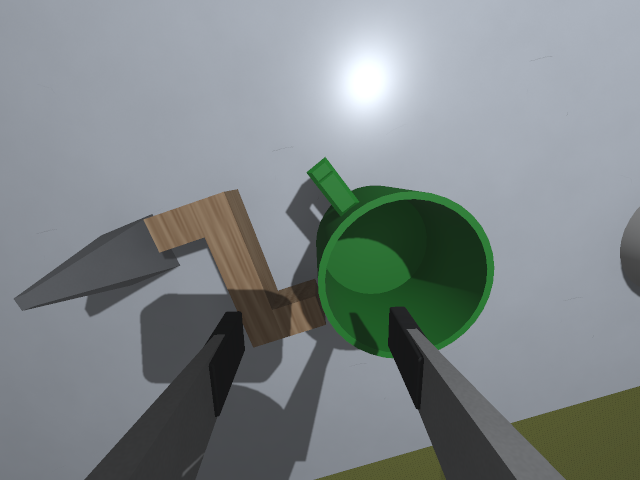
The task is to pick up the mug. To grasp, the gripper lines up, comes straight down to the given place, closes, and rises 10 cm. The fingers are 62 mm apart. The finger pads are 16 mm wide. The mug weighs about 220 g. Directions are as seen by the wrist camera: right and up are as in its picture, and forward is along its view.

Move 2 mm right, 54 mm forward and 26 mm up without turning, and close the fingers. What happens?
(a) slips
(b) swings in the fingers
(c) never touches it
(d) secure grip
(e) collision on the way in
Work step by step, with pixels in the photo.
Open fingertips: [271, 261] and [370, 258]
Their height above the table: 40 mm
Way in: clear.
The fingers overlap it by 39 mm from their tips.
Width at the pads: 4 mm
Once gripped, the pads press on it about 10° from head-on.
Weight: about 220 g
Center of mass: [378, 248], 38 mm horizontally from the middle of where it's gripped
The pads can hold that.
Answer: d

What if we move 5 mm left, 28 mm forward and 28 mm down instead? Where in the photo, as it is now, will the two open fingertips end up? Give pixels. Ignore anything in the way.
[248, 366] and [365, 362]

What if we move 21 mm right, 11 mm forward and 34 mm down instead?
[294, 397] and [426, 392]

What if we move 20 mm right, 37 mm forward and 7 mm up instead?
[297, 296] and [407, 293]

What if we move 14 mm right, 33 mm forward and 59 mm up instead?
[285, 203] and [399, 201]

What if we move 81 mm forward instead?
[274, 294] and [360, 292]

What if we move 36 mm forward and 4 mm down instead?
[261, 317] and [372, 314]

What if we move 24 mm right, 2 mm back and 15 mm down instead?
[300, 367] and [446, 362]
